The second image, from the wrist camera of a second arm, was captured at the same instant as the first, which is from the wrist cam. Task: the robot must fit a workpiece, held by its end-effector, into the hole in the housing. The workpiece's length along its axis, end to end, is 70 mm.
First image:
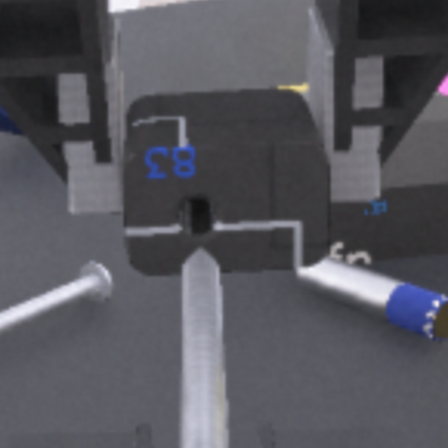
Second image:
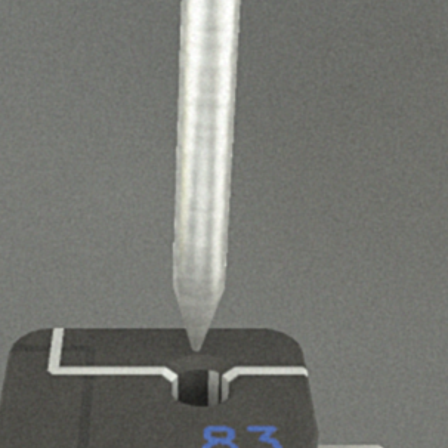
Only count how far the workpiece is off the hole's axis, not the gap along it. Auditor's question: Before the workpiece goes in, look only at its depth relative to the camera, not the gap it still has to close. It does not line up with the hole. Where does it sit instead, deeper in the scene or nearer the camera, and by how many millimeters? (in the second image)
Deeper in the scene, 4 mm

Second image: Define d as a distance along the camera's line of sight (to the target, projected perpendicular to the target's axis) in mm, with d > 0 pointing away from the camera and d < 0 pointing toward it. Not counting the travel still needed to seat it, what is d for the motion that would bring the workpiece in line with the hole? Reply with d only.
-4

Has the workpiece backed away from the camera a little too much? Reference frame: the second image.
Yes
